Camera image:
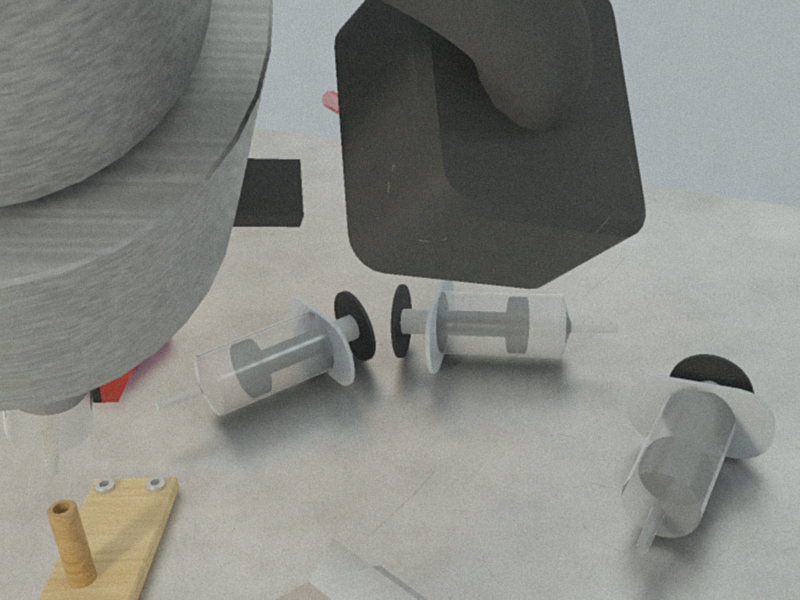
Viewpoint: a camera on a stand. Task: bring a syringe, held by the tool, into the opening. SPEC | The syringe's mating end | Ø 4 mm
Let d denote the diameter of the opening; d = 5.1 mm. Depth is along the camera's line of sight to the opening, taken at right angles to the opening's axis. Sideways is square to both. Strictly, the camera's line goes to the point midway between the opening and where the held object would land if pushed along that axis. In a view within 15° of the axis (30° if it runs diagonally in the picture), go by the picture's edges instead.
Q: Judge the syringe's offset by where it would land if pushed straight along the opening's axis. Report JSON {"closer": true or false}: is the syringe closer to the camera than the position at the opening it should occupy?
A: {"closer": false}
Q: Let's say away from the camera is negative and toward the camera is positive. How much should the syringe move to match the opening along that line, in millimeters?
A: +1.1 mm
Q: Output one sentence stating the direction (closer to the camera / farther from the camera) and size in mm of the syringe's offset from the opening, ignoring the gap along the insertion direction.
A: The syringe is 1.1 mm farther from the camera.
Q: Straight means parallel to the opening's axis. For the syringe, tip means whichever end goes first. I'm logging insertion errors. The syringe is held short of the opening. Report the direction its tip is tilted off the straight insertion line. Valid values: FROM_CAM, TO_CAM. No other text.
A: FROM_CAM
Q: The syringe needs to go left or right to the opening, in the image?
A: Left
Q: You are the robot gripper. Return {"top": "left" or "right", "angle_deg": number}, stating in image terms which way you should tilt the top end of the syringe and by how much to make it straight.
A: {"top": "left", "angle_deg": 8}
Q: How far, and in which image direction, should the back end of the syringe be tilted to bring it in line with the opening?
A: 8° to the left
